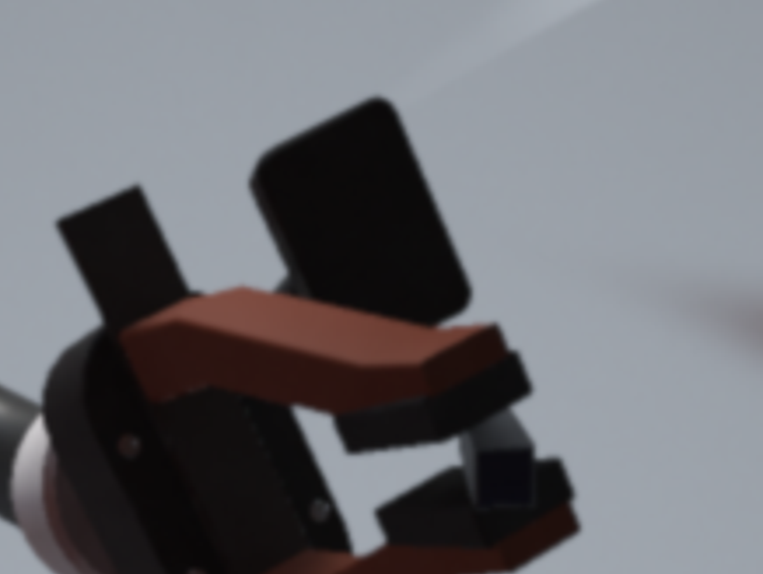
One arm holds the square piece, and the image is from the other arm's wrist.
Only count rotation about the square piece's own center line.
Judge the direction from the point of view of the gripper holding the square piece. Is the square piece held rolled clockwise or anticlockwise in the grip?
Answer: anticlockwise
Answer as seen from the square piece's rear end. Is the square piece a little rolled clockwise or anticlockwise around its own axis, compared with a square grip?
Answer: anticlockwise
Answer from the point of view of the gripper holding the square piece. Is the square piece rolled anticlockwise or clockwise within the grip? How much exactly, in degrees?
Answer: 21 degrees anticlockwise
